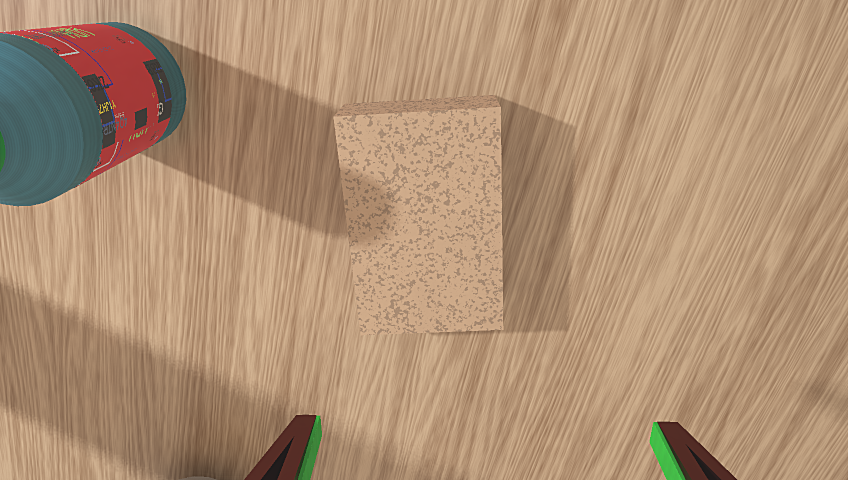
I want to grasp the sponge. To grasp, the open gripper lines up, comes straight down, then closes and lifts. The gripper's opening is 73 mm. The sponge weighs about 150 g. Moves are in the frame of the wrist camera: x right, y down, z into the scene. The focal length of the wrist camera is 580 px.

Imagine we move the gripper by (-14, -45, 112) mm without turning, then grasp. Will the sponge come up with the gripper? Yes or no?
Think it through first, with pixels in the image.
Open fingertips: (334, 232) and (510, 234)
Their height above the table: 32 mm
Way in: clear.
Between the pads: nothing. They close 4 mm short of it.
Answer: No
